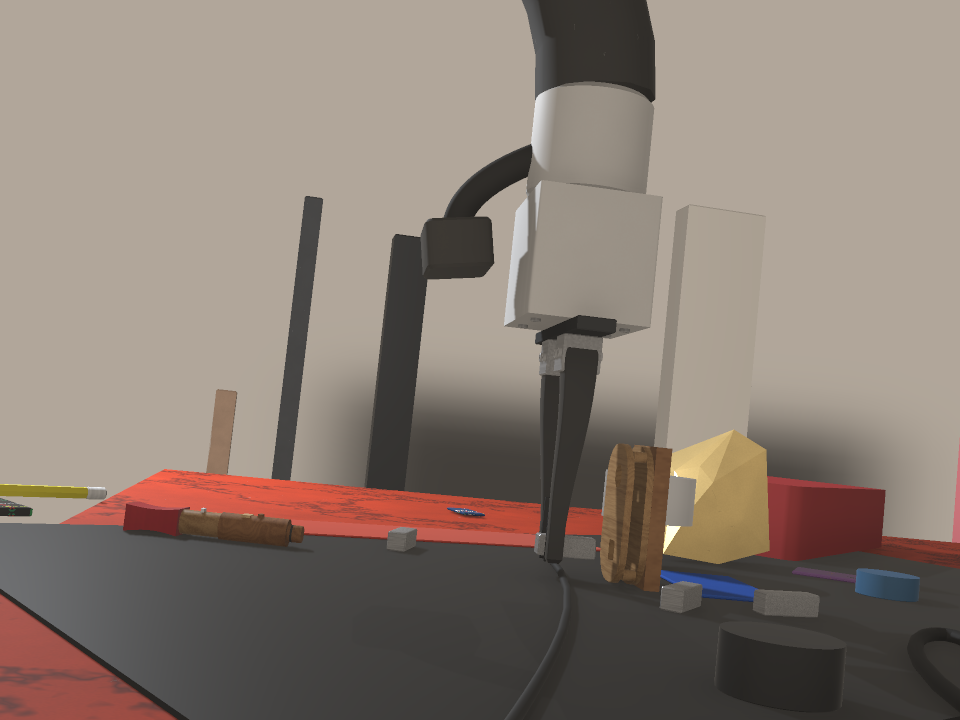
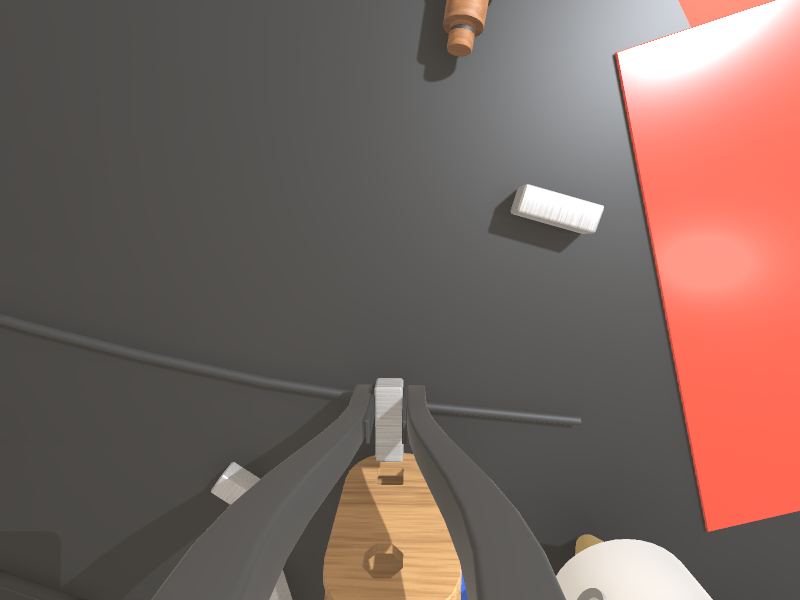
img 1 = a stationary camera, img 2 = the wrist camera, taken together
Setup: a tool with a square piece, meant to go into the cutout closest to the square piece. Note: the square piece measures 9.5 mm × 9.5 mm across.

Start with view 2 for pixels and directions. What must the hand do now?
It's lined up and straight, so push it straight in.
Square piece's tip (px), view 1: (593, 548)
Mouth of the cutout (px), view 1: (611, 550)
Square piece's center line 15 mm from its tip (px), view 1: (562, 545)
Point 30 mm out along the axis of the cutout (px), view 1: (548, 544)
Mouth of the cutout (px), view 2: (390, 476)
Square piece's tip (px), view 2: (390, 454)
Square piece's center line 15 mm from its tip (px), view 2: (389, 415)
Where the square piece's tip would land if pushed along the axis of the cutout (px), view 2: (390, 476)
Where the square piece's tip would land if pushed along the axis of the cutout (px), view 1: (611, 550)
